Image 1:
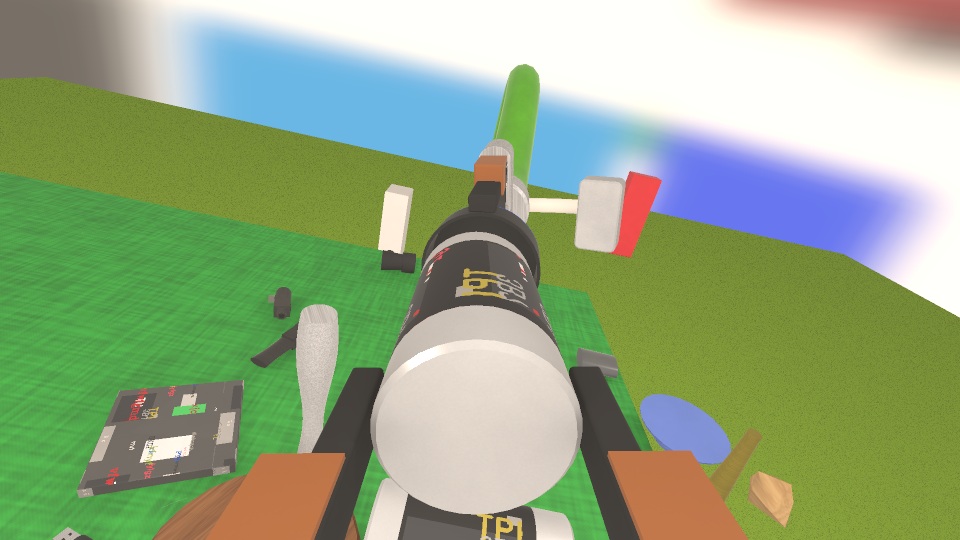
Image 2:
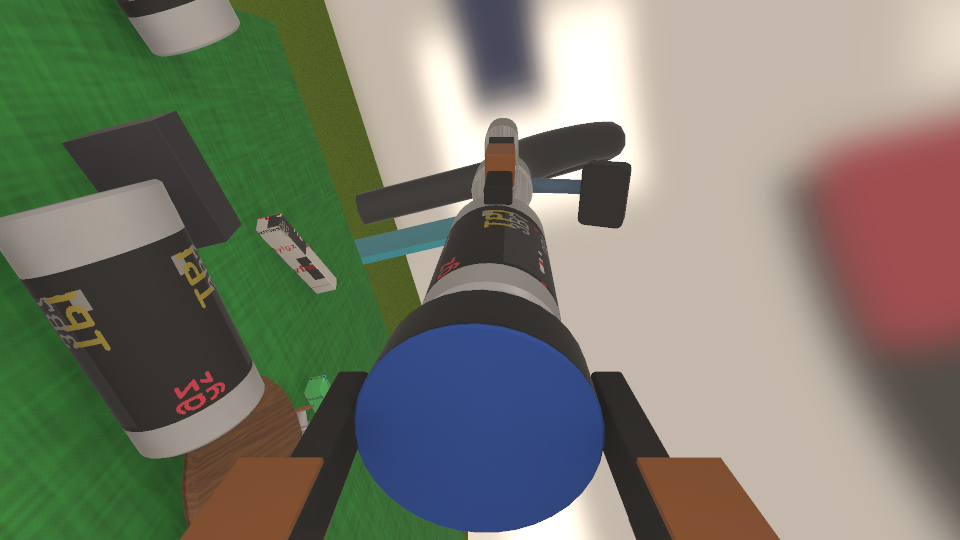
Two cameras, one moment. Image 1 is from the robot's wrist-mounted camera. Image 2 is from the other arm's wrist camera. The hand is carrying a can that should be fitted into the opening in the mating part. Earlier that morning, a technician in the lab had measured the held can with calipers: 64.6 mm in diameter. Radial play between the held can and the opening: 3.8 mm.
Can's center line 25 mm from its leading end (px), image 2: (490, 320)
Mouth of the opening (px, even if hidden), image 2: (482, 387)
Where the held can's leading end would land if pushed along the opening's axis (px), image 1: (480, 271)
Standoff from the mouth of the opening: 23.9 mm
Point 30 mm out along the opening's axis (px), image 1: (474, 289)
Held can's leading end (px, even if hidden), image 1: (476, 284)
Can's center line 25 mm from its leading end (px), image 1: (476, 302)
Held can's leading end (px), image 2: (487, 352)
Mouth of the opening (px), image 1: (479, 272)
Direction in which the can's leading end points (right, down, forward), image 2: [-0.07, 0.43, -0.90]
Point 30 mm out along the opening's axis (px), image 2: (486, 346)

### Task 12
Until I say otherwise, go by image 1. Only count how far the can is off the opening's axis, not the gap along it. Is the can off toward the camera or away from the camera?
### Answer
toward the camera
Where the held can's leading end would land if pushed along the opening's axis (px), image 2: (483, 385)
